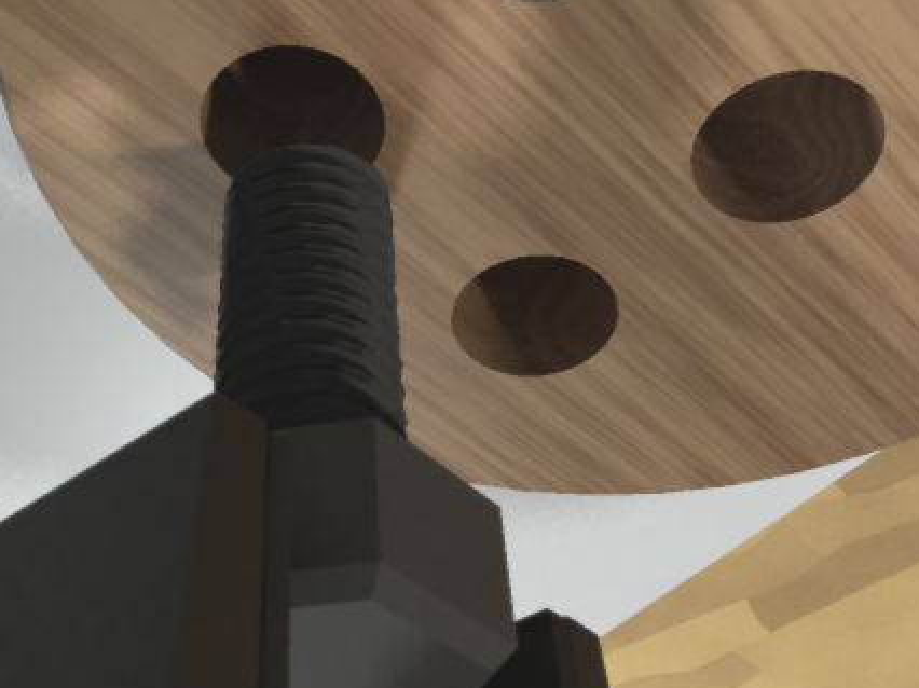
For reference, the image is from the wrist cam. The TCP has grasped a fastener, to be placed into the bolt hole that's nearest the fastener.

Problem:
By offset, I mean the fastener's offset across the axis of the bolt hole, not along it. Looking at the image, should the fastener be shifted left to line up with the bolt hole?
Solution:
Yes
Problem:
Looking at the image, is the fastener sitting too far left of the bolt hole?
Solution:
No
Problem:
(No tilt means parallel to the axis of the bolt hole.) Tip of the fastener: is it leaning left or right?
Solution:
Left.
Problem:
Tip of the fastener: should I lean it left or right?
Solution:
Right.
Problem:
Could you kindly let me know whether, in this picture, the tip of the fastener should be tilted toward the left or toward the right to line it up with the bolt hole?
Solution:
The tip should be tilted toward the right.
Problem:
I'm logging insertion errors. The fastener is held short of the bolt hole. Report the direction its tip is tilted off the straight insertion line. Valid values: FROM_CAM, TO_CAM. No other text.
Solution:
TO_CAM
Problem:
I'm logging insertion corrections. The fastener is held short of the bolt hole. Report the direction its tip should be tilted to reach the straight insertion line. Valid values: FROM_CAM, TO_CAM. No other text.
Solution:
FROM_CAM
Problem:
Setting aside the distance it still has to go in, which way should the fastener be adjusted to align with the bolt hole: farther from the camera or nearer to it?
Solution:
Nearer
